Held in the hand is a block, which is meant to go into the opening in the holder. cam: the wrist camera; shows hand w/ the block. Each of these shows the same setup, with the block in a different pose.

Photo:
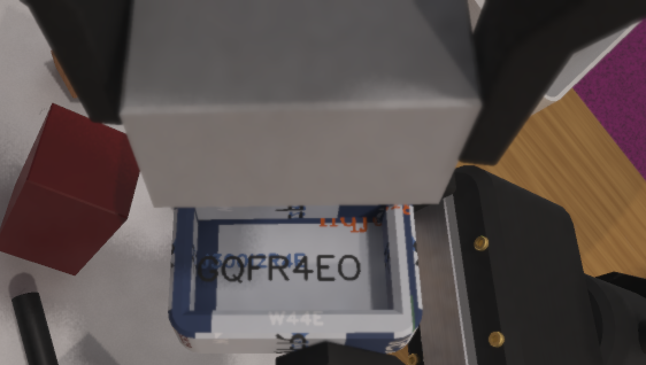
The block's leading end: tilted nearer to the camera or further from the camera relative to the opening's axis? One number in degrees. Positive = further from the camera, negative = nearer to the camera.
0.0

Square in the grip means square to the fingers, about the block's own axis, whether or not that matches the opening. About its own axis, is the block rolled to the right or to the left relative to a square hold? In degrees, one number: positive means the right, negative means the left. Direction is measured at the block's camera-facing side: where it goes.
8.9

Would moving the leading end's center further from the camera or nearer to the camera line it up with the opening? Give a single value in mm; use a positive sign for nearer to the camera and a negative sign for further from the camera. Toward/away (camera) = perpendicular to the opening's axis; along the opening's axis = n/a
-0.5

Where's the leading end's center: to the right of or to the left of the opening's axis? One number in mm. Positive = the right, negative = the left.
0.0

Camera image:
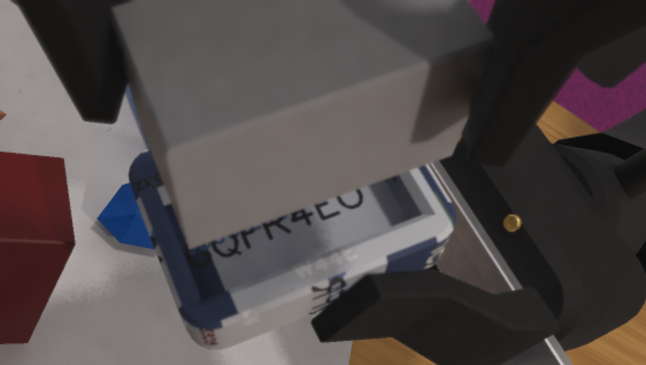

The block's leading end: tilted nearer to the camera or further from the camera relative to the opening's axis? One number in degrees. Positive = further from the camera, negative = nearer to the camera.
-0.4

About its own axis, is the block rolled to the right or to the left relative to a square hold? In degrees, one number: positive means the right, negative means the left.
30.7

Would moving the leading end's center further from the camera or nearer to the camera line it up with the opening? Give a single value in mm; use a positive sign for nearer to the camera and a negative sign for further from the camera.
-3.0

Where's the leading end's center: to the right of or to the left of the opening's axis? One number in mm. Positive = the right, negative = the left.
1.3

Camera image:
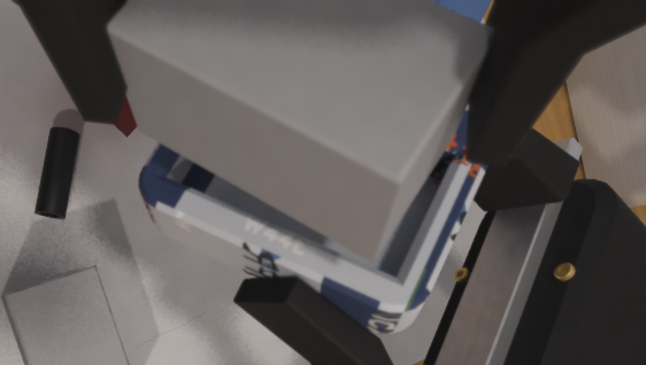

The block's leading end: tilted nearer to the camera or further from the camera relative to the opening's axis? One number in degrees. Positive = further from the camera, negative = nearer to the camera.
1.0

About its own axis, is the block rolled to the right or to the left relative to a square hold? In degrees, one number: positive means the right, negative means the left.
-24.0

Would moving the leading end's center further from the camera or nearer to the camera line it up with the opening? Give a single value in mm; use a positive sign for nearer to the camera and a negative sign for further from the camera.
-2.9

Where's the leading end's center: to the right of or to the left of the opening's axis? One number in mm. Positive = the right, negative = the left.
-3.6
